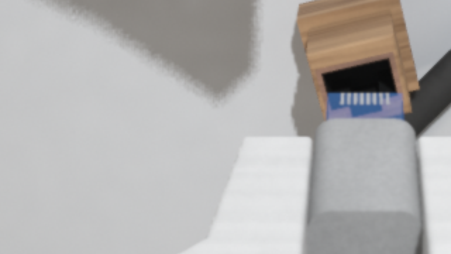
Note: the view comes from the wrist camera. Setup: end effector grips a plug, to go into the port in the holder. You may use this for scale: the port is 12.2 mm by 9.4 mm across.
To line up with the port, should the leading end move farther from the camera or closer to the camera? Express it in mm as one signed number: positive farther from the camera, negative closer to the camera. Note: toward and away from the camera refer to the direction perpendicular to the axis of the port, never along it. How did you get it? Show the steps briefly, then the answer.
Leading end at (365, 110), port at (359, 84)
Gap along the axis ≈ 18.0 mm
Pushed straight in, it lands at (363, 71)
Its miss has a component of 12.5 px closer to the camera
Scale that way ≈ 5.39 px/mm
Offset = 12.5 / 5.39 = 2.3 mm
Answer: 2.3
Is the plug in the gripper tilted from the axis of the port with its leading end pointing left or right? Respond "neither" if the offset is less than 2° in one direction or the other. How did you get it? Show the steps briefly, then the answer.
Leading end at (365, 110)
30 mm back along its center line: (365, 221)
If it were straight, that would be at (368, 197)
The difference has a component of 4.1 px left
At about 7.63 px/mm, that's 4.1 / 7.63 = 0.5 mm
Its tail end leans asin(0.5 / 30) = 1° that way, so its leading end points right
Answer: neither
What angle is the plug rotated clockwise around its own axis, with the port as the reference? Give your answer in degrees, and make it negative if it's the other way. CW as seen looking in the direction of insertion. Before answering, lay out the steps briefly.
Across its leading end, its midline runs from (328, 110) to (401, 110)
Matched to the port, that would run from (329, 117) to (400, 103)
So it's rolled about 13° clockwise
Answer: 13
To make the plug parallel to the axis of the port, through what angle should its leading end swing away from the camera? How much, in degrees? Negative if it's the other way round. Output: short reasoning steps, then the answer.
If it were straight, the plug would be seen about 22° from end-on
It's seen about 29° from end-on
Its tail end leans 29 - 22 = 7° farther from the camera, so its leading end points closer to the camera
Answer: 7
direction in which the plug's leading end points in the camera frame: [0.00, -0.53, 0.85]
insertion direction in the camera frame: [-0.01, -0.42, 0.91]
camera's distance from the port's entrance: 17.2 cm
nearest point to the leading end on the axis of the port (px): (360, 124)
